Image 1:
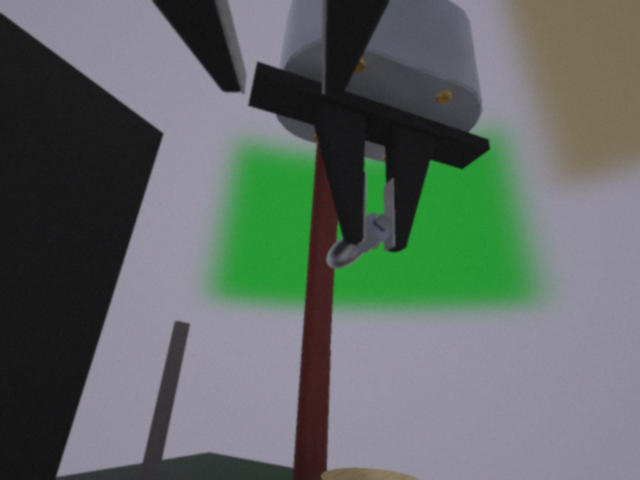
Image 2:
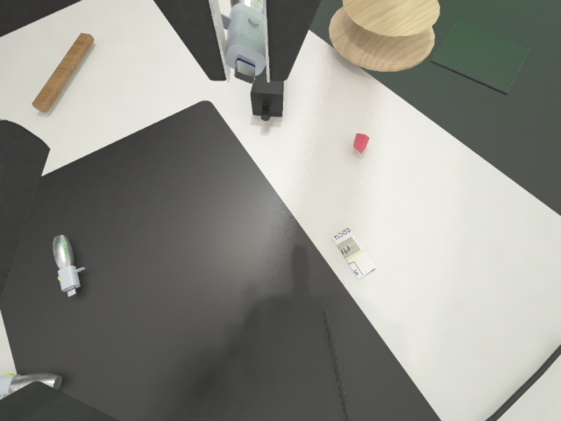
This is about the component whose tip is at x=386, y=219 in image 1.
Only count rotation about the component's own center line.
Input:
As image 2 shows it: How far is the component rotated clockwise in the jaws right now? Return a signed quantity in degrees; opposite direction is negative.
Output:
29
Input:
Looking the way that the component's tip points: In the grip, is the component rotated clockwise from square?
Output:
No
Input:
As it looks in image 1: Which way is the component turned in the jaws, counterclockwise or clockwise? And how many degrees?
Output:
Clockwise, 29°
